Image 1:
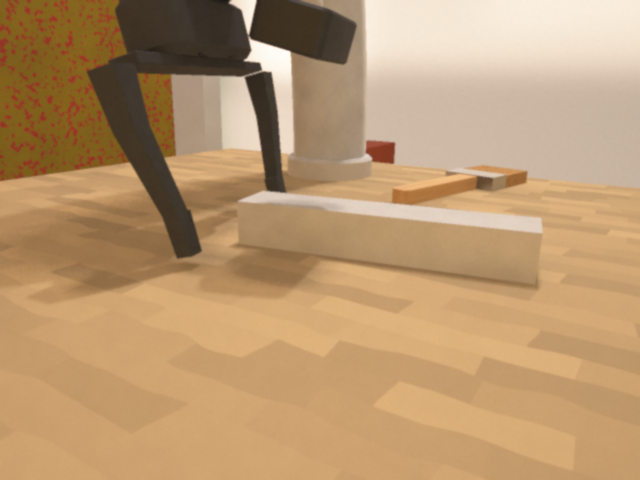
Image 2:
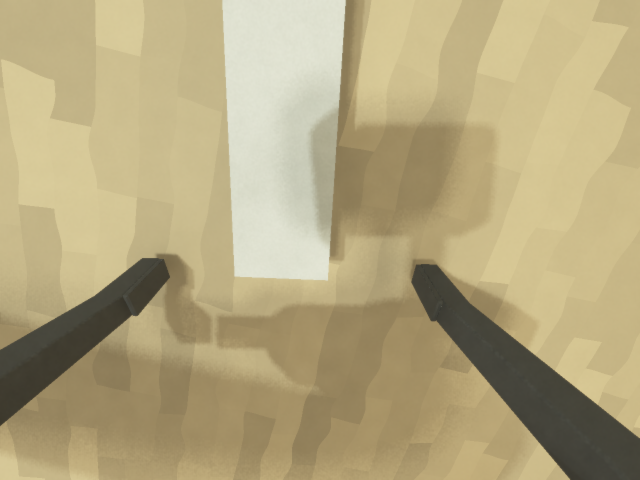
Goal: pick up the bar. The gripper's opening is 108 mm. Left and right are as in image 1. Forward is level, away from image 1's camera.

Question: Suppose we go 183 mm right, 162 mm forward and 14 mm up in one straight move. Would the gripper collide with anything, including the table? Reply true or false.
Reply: true
